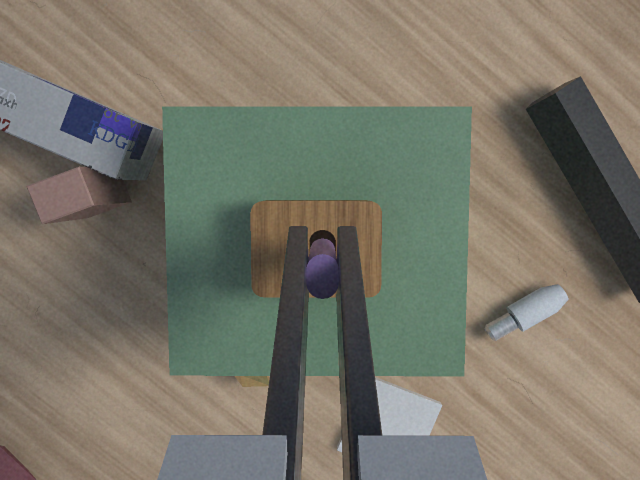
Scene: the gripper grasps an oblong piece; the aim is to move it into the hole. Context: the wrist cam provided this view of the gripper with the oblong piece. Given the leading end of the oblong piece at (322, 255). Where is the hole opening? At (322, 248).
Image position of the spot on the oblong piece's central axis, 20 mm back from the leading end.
(322, 266)
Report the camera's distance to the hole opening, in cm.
16.8 cm
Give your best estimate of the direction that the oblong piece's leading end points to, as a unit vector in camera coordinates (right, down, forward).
[0.00, -0.10, 1.00]
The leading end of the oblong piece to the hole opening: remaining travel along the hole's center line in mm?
Can't tell exactly from nearly end-on: probably 3 to 21 mm. A side view would settle it.
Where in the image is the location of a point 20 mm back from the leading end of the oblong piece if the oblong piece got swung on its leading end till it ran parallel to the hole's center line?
(322, 266)
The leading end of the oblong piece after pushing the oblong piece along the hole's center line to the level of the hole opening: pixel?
(322, 250)
